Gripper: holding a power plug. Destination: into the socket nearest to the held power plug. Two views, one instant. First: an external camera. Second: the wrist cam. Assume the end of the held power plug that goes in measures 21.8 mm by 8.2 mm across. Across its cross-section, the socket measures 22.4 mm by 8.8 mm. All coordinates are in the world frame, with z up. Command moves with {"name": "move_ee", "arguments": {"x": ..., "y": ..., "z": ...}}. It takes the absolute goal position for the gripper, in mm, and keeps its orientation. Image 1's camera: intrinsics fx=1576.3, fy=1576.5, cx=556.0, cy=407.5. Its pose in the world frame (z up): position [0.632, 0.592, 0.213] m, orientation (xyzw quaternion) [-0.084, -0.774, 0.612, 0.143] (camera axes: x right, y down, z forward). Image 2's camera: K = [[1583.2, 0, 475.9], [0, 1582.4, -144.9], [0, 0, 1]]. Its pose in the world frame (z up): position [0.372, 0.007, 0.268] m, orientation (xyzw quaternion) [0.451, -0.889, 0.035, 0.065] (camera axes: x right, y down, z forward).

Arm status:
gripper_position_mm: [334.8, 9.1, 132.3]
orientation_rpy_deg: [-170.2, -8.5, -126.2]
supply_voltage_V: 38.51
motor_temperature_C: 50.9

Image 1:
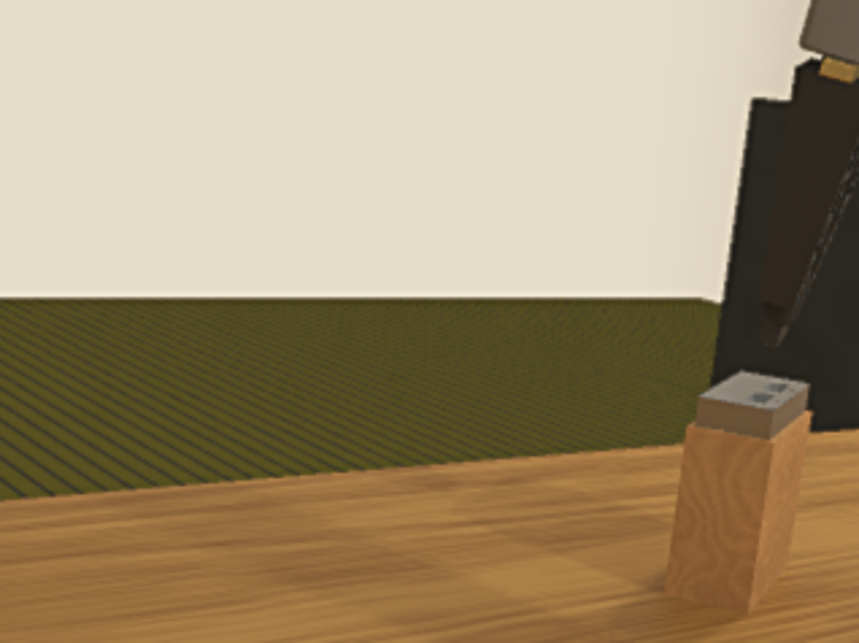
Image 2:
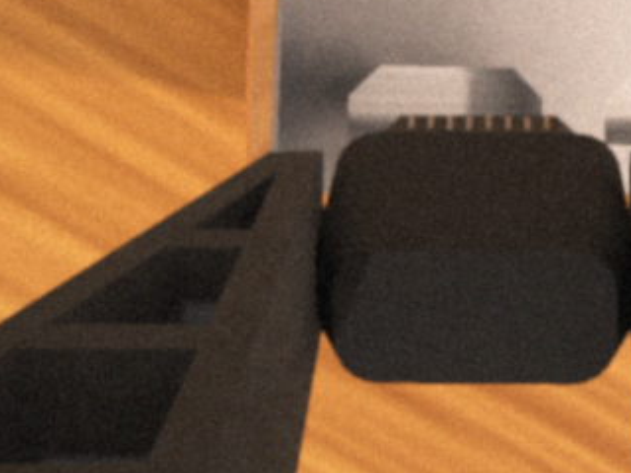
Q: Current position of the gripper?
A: [334.8, 9.1, 132.3]

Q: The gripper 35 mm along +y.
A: {"name": "move_ee", "arguments": {"x": 334.8, "y": 44.1, "z": 132.3}}
